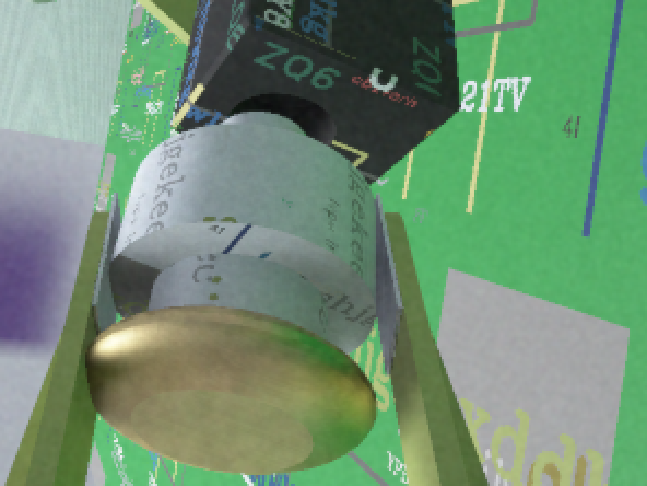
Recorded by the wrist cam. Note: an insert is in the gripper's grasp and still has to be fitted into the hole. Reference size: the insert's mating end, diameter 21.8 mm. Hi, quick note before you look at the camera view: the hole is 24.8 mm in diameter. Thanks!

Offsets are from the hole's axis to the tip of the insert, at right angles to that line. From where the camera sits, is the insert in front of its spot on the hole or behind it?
in front

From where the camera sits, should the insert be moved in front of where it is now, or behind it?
behind
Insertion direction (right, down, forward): [0.13, -0.76, 0.64]
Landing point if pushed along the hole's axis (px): (266, 104)
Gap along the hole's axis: 11.5 mm
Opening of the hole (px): (280, 129)

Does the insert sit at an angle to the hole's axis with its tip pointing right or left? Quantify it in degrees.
0 deg
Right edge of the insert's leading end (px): (310, 152)
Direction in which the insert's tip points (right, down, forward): [0.14, -0.69, 0.71]
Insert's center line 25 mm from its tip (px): (247, 243)
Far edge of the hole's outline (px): (276, 160)

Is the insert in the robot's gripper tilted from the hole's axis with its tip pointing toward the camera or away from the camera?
Away

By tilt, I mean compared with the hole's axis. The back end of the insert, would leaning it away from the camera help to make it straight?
Yes
